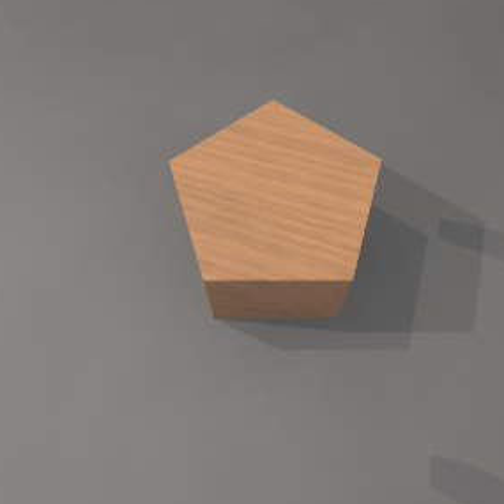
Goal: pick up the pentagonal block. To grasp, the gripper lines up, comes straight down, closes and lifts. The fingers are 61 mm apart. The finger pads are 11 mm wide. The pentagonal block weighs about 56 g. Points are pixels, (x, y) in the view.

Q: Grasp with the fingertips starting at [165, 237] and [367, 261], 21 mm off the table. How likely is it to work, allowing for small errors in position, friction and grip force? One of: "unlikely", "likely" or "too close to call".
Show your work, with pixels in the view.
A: Way in: clear.
The fingers overlap it by 15 mm from their tips.
Width at the pads: 51 mm
Once gripped, the pads press on it about 20° from head-on.
Weight: about 56 g
Center of mass: [274, 218], 12 mm horizontally from the middle of where it's gripped
The pads can hold that.
Answer: likely
